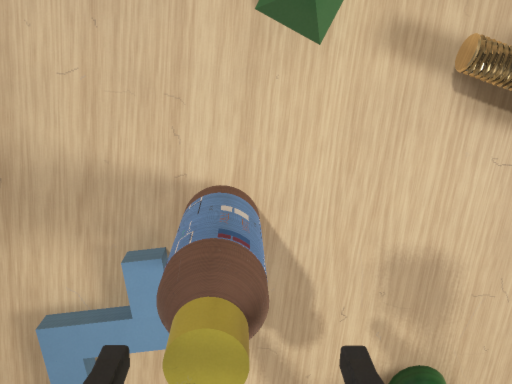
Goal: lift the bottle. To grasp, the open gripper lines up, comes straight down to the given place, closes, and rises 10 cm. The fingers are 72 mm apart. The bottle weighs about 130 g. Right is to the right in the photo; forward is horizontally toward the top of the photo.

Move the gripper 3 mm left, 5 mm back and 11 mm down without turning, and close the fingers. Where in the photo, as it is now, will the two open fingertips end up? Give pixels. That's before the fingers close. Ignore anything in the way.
(129, 348) and (325, 348)

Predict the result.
It's held firmly, and lifts cleanly.
